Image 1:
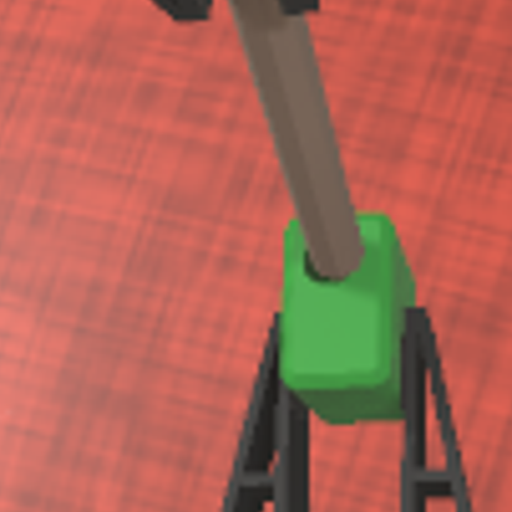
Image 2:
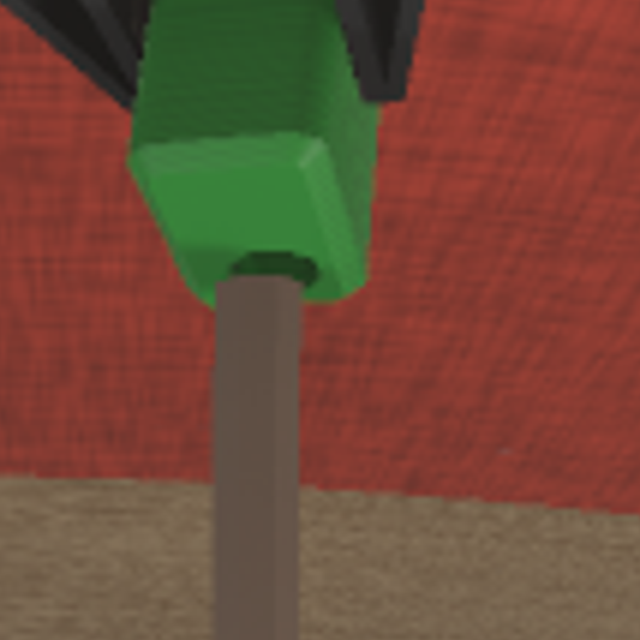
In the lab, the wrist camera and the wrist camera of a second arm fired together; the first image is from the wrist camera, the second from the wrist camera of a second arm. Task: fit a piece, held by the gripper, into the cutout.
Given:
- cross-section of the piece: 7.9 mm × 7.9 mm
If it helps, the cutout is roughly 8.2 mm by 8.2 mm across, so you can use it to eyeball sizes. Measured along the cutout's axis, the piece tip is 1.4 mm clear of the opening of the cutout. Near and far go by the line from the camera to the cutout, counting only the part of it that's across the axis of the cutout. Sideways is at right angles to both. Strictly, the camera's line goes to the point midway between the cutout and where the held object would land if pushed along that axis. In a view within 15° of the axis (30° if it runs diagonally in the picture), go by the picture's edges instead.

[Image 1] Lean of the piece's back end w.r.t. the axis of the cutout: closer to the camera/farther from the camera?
farther
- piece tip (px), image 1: [338, 256]
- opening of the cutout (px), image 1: [329, 259]
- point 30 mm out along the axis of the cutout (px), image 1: [296, 201]
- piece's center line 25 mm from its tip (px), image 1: [313, 169]
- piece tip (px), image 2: [258, 286]
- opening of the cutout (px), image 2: [275, 272]
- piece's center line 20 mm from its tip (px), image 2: [255, 492]
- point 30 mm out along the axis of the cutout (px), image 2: [252, 566]
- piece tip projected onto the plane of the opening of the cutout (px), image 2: [259, 274]
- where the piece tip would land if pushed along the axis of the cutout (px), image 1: [339, 258]
